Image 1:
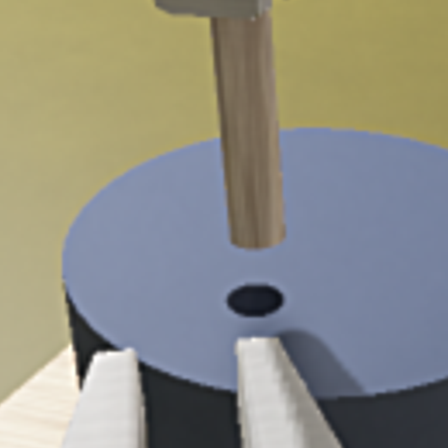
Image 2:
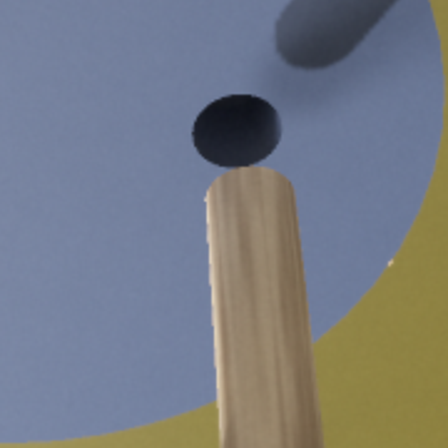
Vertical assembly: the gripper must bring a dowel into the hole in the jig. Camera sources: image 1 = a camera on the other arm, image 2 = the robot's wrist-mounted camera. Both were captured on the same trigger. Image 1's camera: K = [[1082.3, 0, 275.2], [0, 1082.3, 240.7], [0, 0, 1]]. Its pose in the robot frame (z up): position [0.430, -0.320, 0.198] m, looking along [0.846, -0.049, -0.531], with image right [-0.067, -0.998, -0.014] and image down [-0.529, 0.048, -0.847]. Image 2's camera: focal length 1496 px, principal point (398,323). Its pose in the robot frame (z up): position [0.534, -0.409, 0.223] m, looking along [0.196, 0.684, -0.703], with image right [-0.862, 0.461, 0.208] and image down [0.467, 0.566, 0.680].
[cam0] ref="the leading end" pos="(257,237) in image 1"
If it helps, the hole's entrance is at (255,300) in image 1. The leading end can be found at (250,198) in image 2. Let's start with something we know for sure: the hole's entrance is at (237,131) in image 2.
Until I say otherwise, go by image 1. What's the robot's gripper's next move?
Tilt the dowel's tail end 3 degrees right and 7 degrees toward the camera, pivoting on its leading end. Shift the dowel 0.6 mm left. Then push it straight in.
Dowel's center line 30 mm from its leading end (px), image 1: (242,42)
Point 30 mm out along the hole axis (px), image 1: (250,127)
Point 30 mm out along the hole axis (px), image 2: (283,335)
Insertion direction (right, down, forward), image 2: [-0.21, -0.68, 0.70]
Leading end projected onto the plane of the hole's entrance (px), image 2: (234,127)
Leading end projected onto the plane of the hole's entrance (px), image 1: (259,300)
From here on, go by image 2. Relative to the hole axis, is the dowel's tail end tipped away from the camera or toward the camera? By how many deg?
Away, 5 degrees
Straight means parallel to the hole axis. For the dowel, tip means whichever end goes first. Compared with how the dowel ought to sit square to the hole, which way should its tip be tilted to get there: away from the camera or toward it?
Away from the camera
